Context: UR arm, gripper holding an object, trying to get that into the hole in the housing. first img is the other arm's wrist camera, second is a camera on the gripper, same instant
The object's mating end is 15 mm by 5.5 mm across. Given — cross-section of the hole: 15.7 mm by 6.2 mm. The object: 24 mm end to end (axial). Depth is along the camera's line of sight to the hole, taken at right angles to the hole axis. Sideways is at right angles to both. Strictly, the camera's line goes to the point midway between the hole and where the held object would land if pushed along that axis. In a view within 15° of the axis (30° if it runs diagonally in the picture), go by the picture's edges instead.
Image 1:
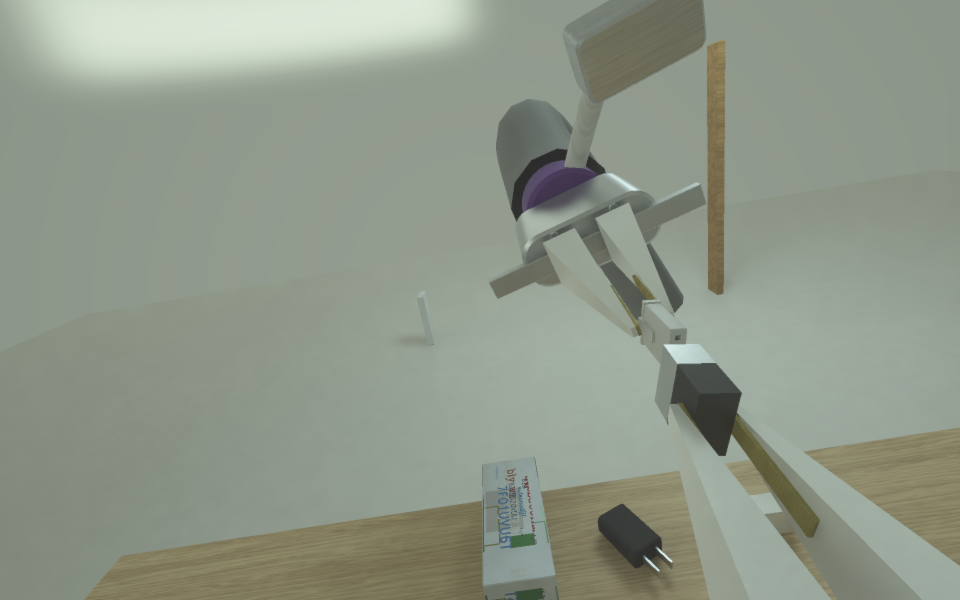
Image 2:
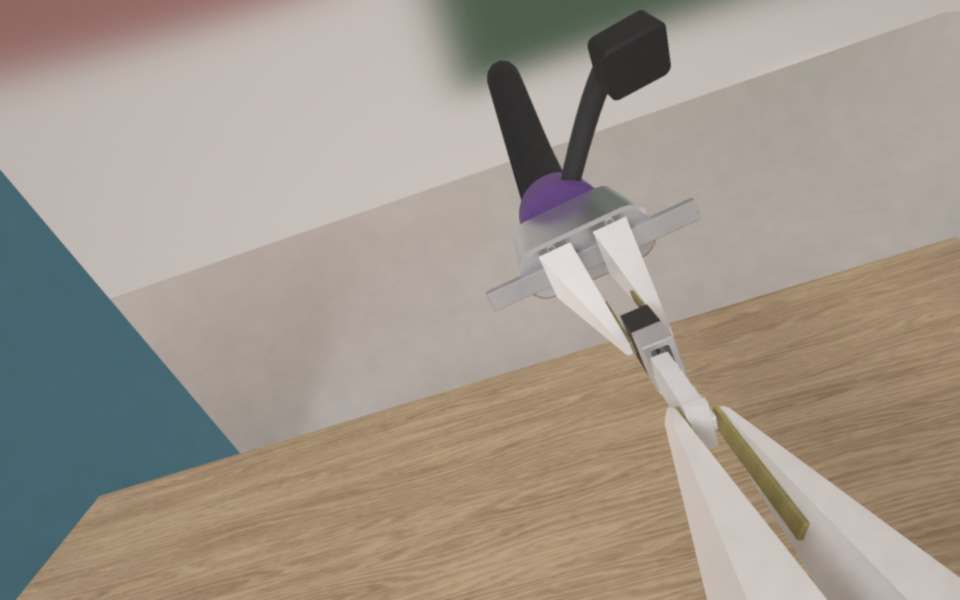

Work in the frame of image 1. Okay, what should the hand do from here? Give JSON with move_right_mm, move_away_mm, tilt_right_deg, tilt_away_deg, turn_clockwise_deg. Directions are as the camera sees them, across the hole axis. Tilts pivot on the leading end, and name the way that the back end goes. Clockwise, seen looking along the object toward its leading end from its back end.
{"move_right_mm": -4.0, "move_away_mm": 1.4, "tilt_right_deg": 3, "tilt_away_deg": -3, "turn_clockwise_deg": -3}

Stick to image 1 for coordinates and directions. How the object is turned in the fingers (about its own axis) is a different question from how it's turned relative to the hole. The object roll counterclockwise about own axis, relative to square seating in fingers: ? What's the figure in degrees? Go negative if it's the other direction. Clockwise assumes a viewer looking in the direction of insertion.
+22
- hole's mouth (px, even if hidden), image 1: [675, 372]
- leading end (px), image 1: [676, 351]
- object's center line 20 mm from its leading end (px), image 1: [653, 325]
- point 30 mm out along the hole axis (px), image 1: [643, 325]
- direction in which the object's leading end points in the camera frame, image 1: [0.02, 0.34, -0.94]
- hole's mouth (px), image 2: [666, 366]
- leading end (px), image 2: [664, 372]
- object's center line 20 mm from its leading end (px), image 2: [695, 418]
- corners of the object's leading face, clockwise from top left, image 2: [649, 357], [667, 350], [677, 386], [660, 392]
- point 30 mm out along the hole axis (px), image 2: [711, 429]
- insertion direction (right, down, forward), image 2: [-0.02, -0.41, 0.91]
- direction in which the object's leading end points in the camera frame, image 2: [-0.06, -0.47, 0.88]
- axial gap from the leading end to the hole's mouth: 6 mm
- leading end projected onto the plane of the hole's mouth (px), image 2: [656, 361]
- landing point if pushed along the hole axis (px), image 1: [685, 362]
